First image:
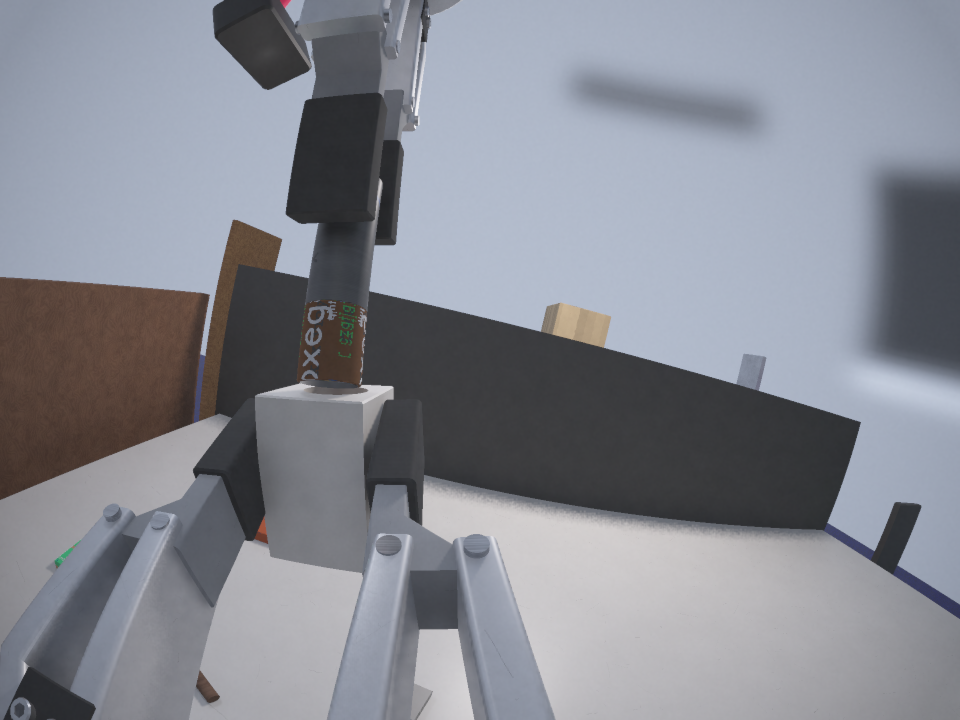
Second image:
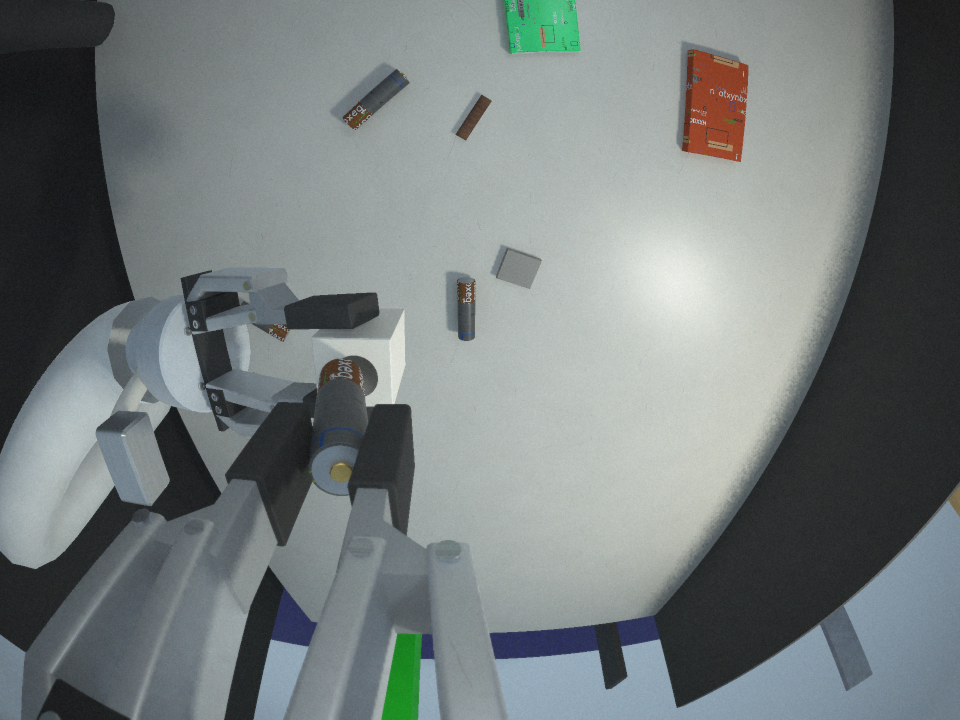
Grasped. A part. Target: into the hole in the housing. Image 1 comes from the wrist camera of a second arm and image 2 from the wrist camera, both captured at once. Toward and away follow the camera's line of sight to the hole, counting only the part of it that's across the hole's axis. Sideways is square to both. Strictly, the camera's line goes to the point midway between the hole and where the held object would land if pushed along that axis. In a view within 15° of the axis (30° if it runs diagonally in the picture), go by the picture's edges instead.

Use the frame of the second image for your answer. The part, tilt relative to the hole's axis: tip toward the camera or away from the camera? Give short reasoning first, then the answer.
Tip at x=341, y=378
50 mm back along its center line: x=340, y=442
If it were straight, that would be at x=303, y=445
The difference has a component of 17.9 px toward the camera
At about 2.55 px/mm, that's 17.9 / 2.55 = 7.0 mm
Its back end leans asin(7.0 / 50) = 8° that way, so its tip points away from the camera
Answer: away
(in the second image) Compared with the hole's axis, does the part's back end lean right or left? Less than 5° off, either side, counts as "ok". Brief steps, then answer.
Tip at x=341, y=378
50 mm back along its center line: x=340, y=442
If it were straight, that would be at x=303, y=445
The difference has a component of 32.0 px right
At about 3.26 px/mm, that's 32.0 / 3.26 = 9.8 mm
Its back end leans asin(9.8 / 50) = 11° that way, so its tip points left
Answer: right
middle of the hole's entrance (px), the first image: x=335, y=389
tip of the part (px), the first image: x=328, y=384
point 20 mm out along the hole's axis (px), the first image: x=337, y=320
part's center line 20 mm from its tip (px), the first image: x=335, y=314
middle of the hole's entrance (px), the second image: x=355, y=377
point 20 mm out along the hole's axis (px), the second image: x=344, y=398
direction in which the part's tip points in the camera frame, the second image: [-0.30, -0.34, 0.89]
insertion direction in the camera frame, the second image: [-0.06, -0.37, 0.93]
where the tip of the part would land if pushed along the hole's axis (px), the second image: x=342, y=376
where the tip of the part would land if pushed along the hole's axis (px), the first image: x=328, y=392
